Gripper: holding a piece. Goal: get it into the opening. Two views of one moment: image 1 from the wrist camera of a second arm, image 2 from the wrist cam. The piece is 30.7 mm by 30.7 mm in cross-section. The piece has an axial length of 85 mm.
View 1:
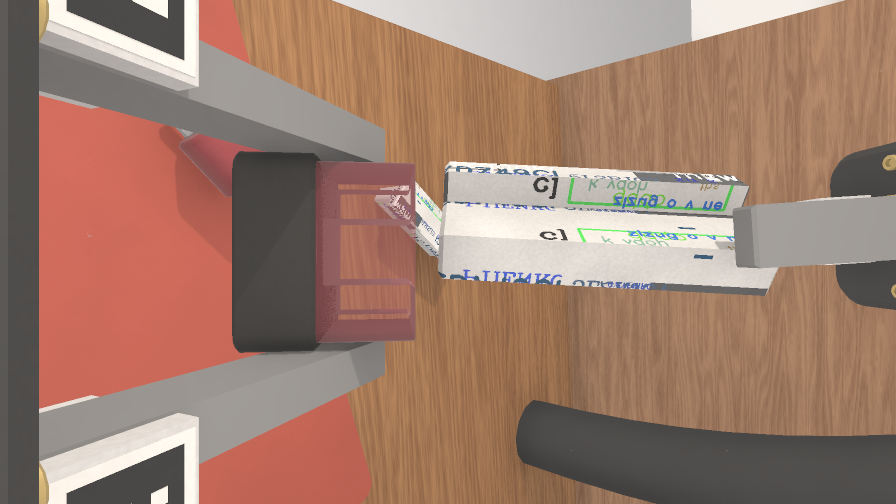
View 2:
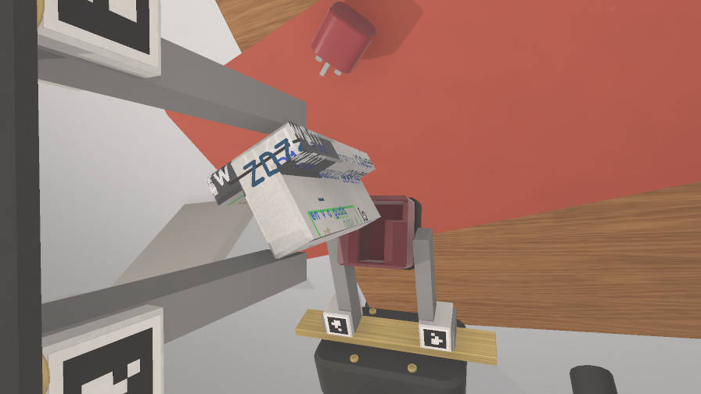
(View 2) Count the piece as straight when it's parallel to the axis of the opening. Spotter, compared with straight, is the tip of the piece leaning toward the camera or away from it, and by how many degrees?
Away from the camera, 4.8°
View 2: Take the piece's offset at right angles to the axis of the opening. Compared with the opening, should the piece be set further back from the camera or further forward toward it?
Further forward
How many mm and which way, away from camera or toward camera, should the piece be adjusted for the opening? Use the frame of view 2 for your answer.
9.8 mm toward the camera.
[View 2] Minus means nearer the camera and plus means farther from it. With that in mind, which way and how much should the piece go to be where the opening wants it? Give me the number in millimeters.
-9.8 mm
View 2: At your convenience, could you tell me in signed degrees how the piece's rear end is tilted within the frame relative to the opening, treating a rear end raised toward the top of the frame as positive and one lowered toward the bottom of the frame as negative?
-7.1°
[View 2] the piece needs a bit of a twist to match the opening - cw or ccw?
cw
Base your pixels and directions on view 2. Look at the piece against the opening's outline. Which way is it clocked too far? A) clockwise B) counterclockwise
B
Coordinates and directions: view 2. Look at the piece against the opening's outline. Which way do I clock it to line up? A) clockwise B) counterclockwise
A
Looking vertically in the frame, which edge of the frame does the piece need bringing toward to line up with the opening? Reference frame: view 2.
The bottom edge
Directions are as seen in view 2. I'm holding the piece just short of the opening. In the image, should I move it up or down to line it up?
down
